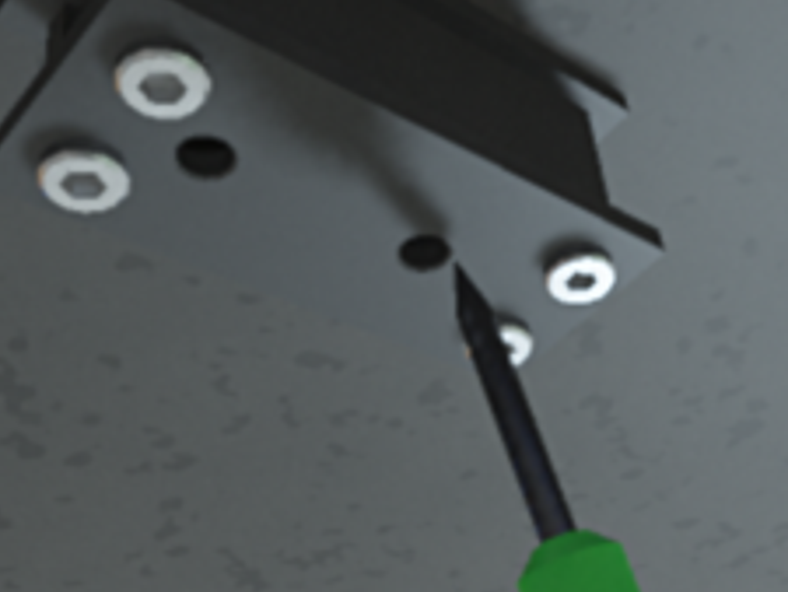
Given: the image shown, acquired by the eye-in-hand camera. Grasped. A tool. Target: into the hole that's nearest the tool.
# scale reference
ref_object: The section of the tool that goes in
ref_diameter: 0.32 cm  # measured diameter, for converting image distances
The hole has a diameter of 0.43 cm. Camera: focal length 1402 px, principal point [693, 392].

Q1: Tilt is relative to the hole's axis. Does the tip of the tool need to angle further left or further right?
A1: Further right
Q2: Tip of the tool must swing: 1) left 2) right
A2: 2
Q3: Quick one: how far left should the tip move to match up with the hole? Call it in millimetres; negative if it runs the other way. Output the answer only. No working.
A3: 2
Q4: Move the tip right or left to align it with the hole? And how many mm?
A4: Left, 2 mm
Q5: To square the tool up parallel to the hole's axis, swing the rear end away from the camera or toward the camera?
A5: Toward
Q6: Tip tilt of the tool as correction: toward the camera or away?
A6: As correction, the tip should be tilted 18° away from the camera.
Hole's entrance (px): [424, 253]
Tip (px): [455, 262]
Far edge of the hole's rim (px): [426, 270]
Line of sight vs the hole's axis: 49°
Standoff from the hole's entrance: 1 mm
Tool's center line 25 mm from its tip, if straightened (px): [492, 519]
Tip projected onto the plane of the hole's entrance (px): [453, 251]
